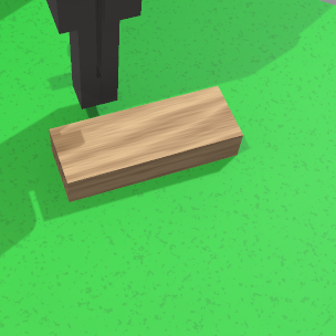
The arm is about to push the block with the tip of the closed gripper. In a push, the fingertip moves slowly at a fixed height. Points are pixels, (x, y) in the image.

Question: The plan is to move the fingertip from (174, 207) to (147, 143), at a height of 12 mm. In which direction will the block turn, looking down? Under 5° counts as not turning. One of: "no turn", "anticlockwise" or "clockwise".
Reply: no turn
